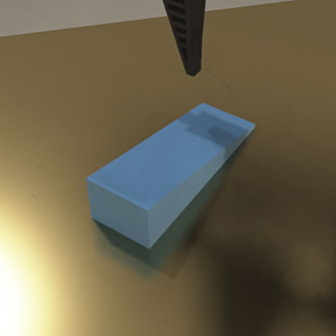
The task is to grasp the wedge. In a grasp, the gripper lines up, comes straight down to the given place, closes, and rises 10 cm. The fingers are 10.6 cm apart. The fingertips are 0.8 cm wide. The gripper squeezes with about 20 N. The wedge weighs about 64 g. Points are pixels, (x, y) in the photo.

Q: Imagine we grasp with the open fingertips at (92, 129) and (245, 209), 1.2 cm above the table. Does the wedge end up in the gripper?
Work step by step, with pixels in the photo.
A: Way in: clear.
The fingers overlap it by 0.9 cm from their tips.
Width at the pads: 3.8 cm
Once gripped, the pads press on it head-on.
Weight: about 64 g
Center of mass: (163, 172), 0.2 cm horizontally from the middle of where it's gripped
The pads can hold that.
Answer: Yes.
